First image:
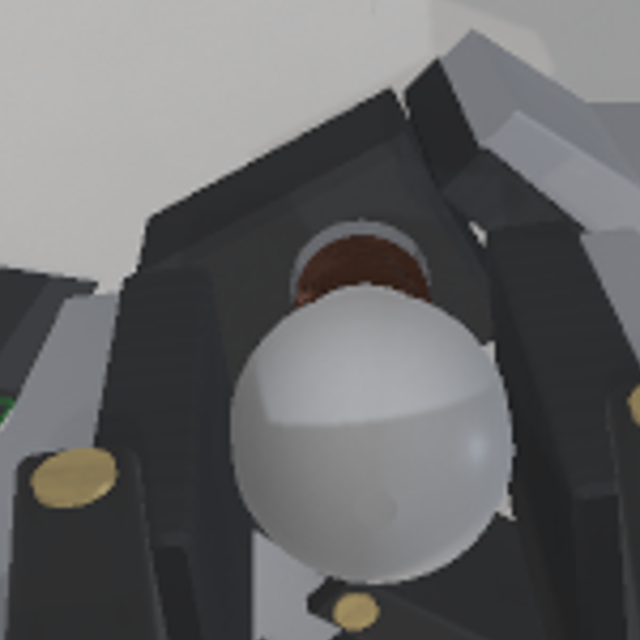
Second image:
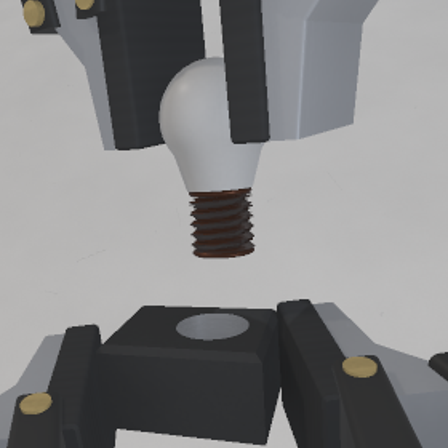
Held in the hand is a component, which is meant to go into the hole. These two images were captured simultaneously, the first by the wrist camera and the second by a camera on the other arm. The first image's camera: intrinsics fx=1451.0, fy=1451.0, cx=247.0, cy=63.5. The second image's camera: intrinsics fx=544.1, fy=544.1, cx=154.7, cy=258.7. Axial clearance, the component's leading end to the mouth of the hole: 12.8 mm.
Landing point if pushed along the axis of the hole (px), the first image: (353, 237)
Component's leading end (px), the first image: (362, 295)
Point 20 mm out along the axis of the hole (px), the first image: (375, 387)
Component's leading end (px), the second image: (223, 252)
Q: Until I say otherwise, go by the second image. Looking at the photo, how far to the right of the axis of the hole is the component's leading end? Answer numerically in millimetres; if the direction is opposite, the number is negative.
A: +2.9
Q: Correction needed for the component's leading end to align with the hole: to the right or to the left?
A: Left
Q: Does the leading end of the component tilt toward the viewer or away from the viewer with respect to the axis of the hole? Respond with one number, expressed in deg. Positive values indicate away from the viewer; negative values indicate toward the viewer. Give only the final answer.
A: -3
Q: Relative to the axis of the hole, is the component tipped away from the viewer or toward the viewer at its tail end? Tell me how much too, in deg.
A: Away, 3 deg
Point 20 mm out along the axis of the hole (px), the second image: (205, 220)
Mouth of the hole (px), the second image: (212, 325)
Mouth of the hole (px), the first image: (360, 285)
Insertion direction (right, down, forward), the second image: [0.09, 0.97, 0.24]
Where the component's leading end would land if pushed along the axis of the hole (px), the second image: (227, 317)
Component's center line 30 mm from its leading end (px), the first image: (372, 470)
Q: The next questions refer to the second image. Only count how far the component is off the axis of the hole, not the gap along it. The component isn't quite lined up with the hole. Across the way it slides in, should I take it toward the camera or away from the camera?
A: toward
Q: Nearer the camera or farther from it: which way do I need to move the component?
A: Nearer the camera.
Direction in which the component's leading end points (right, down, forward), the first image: [0.05, -0.24, 0.97]
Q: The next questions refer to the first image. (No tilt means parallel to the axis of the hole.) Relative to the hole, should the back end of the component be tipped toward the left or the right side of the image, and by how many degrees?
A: Toward the right side, 2 degrees
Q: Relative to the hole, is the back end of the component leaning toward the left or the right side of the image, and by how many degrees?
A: Toward the left side, 2 degrees
